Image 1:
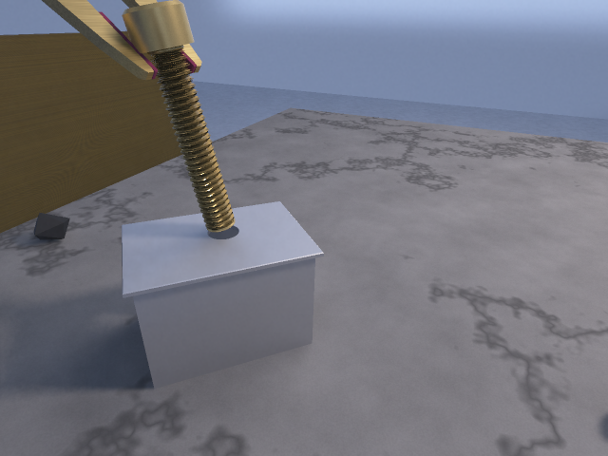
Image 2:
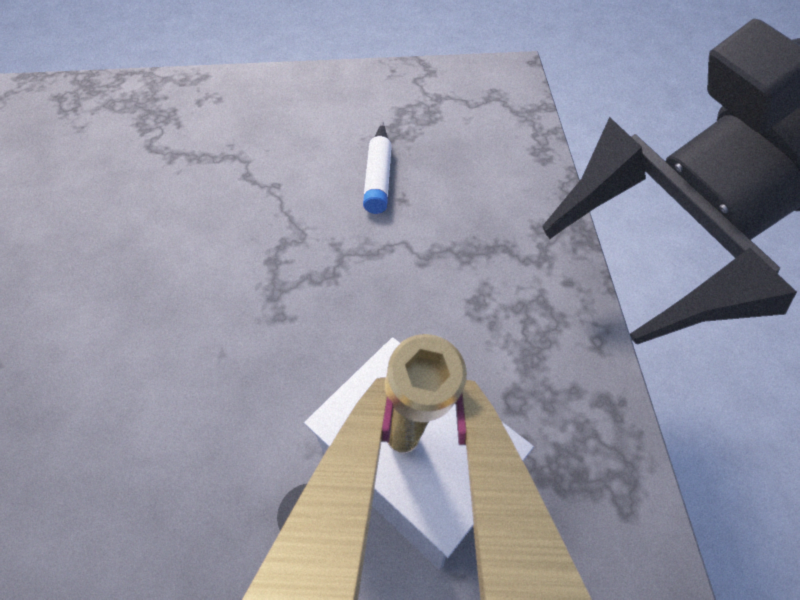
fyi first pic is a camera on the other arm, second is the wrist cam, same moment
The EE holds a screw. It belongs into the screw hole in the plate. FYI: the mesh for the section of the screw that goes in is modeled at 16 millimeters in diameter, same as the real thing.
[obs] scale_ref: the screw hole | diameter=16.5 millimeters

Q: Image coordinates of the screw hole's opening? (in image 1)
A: [223, 231]
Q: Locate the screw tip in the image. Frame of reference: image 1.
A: [221, 225]
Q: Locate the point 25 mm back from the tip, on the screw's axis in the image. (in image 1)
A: [207, 181]
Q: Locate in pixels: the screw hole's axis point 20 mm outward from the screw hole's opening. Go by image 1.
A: [220, 197]
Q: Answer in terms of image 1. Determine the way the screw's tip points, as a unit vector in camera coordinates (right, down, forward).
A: [0.17, 0.86, 0.48]
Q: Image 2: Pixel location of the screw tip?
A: [402, 436]
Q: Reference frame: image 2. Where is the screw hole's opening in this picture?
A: [403, 436]
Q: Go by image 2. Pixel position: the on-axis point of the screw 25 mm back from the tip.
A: [407, 424]
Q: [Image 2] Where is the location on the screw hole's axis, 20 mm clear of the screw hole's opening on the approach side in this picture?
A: [402, 420]
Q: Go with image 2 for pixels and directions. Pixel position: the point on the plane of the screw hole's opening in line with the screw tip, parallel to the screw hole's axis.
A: [402, 438]
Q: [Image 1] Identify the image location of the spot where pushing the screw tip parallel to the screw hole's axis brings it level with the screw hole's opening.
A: [221, 231]
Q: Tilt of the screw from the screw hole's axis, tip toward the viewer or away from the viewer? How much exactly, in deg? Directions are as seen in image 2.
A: 10° away
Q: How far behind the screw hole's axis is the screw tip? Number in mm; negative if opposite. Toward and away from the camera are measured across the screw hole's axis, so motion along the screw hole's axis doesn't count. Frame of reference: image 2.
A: -1
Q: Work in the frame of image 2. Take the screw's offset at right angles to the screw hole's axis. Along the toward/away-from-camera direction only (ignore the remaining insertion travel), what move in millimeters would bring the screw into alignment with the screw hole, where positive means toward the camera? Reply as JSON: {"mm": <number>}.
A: {"mm": -1}
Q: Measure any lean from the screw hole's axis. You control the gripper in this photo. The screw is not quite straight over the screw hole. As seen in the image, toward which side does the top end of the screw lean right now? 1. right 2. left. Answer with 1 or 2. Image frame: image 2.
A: 1
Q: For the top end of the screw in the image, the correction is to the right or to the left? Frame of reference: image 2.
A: left
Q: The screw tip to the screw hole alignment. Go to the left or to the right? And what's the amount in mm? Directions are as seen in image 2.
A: 0 mm
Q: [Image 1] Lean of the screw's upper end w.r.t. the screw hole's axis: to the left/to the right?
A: Left
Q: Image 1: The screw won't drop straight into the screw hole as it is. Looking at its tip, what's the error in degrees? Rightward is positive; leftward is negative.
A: +11°
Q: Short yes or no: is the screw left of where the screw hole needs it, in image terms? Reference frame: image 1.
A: Yes
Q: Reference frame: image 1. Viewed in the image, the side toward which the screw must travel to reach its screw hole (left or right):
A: Right
